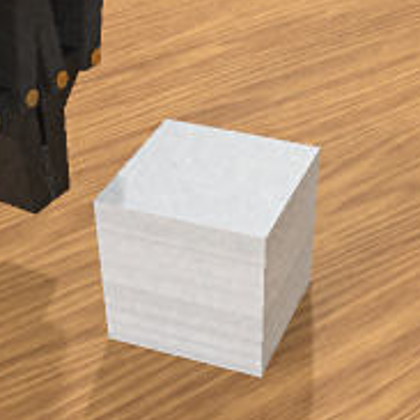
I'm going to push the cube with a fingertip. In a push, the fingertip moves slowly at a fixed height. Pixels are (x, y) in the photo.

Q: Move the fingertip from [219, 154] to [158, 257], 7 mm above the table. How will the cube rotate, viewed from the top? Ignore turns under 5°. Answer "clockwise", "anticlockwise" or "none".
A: anticlockwise
